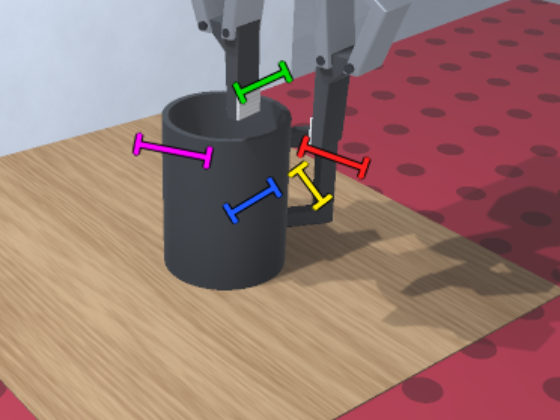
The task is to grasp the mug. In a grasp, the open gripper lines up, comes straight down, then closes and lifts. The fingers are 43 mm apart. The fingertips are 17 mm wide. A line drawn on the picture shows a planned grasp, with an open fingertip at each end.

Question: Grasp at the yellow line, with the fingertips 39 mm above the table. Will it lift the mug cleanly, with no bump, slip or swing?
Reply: Yes.
